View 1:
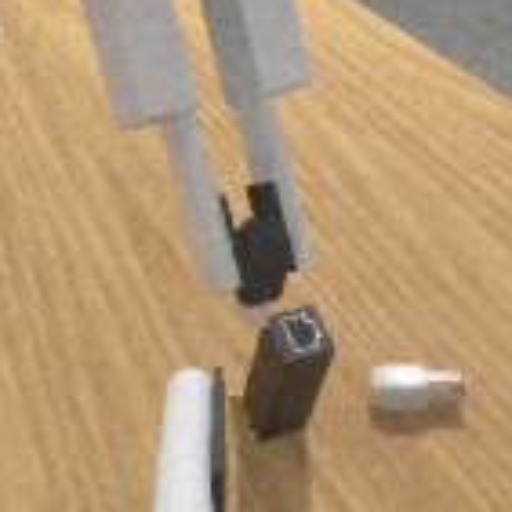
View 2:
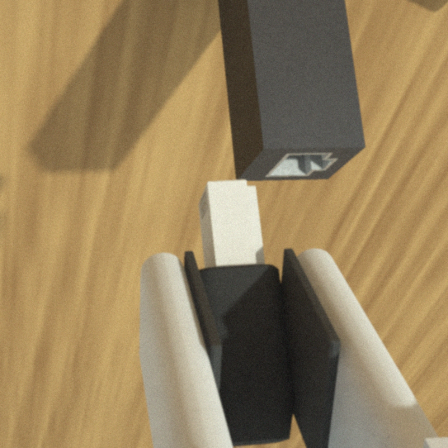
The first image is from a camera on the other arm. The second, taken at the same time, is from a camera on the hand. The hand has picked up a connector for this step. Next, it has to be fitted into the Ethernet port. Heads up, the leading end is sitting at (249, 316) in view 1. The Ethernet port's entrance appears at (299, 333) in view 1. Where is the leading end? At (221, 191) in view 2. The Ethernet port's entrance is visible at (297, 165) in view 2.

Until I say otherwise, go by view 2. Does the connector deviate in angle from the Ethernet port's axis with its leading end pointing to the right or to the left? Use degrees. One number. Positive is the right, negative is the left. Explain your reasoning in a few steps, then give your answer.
Leading end at (221, 191)
30 mm back along its center line: (240, 365)
If it were straight, that would be at (238, 366)
The difference has a component of 2.9 px to the right
At about 6.13 px/mm, that's 2.9 / 6.13 = 0.5 mm
Its tail end leans asin(0.5 / 30) = 1° that way, so its leading end points to the left
=> -1

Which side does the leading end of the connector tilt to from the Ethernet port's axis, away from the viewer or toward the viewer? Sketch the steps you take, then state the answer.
If it were straight, the connector would be seen about 75° from end-on
It's seen about 72° from end-on
Its tail end leans 75 - 72 = 3° toward the viewer, so its leading end points away from the viewer
=> Away

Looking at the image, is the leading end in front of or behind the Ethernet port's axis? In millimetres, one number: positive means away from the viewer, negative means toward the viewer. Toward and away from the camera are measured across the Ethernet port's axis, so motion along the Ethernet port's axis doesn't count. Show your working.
View 2: leading end at (221, 191), Ethernet port at (297, 165)
View 1: leading end at (249, 316), Ethernet port at (299, 333)
Let g be the gap along the axis, d the offset away from view 2's camera, and s the offset to the right in view 2
s ≈ -14.0 mm
In view 2 it looks 2.9 mm out along the axis: 0.96 g + 0.29 d + 0.01 s = 2.9
In view 1 it looks -17.6 mm across the axis (right is positive): 0.82 d + 0.57 s = -17.6
Solving: g = 6.7 mm, d = -11.7 mm
=> -11.7

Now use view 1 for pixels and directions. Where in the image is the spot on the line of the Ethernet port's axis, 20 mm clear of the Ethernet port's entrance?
(311, 298)

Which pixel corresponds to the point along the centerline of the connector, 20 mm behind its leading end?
(256, 277)

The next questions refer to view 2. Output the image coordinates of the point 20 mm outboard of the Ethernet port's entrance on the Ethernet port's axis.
(310, 271)

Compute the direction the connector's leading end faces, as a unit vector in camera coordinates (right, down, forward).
[-0.08, -0.95, 0.31]

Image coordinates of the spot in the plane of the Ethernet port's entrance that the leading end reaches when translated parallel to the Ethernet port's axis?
(217, 154)

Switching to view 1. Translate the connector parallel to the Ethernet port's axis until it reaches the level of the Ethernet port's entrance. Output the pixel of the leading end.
(246, 327)

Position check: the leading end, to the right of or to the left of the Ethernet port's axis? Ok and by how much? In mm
17.8 mm left

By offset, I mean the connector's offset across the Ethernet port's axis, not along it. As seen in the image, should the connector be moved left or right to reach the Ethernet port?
Right

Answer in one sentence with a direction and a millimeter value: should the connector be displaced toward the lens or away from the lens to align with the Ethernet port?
It should be displaced 4.0 mm away from the lens.
